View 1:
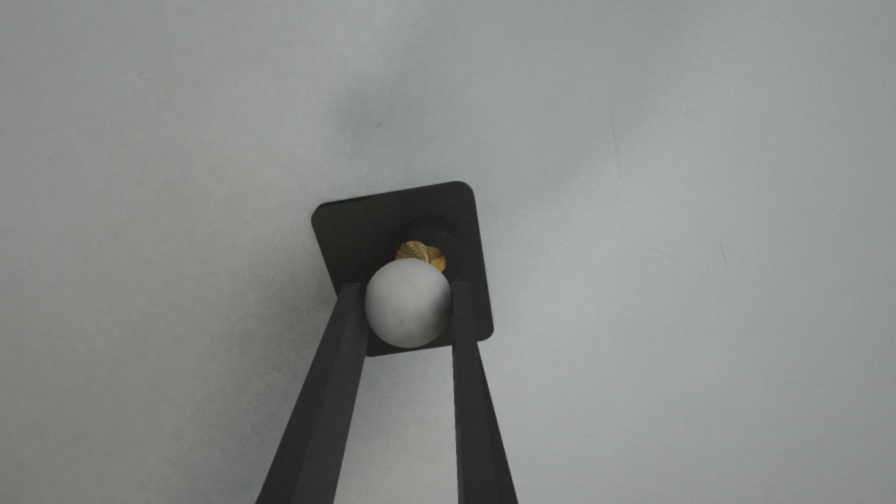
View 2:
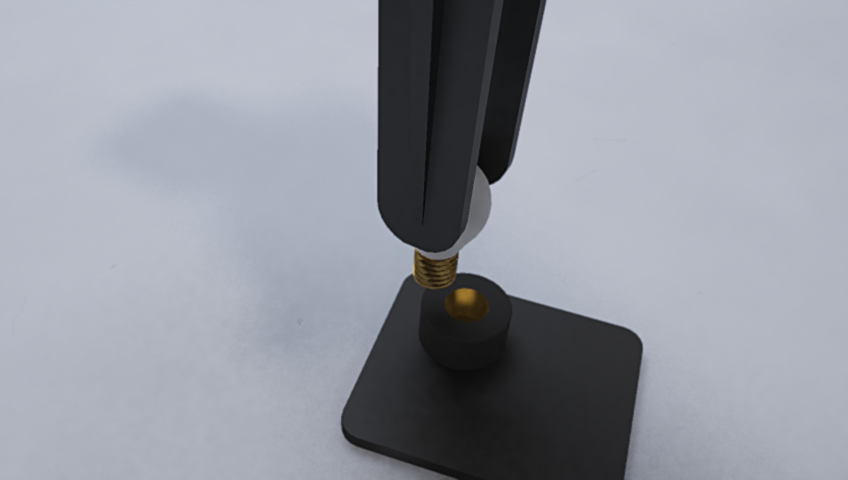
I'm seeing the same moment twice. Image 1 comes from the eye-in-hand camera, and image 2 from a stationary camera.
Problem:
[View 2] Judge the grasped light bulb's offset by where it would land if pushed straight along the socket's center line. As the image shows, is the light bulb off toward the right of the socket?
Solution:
No

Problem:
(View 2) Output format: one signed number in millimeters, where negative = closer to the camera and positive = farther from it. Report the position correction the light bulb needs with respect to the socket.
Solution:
1.3
